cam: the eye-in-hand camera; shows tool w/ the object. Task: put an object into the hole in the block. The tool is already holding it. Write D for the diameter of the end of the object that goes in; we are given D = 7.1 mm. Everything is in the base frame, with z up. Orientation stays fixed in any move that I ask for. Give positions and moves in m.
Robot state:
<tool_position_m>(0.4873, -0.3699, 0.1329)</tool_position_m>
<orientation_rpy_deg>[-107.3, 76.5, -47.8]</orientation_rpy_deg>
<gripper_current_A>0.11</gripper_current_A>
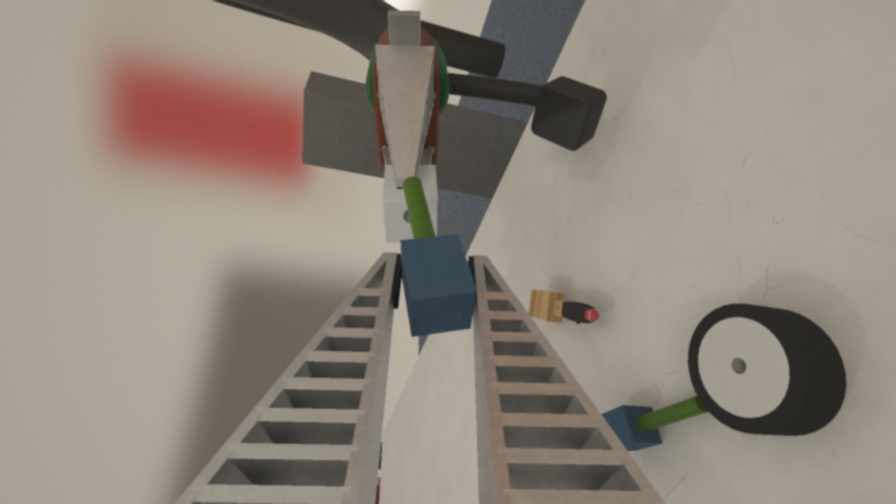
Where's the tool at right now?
(0.4873, -0.3699, 0.1329)
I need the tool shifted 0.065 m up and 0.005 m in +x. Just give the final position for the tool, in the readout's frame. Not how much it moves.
(0.4923, -0.3699, 0.1979)
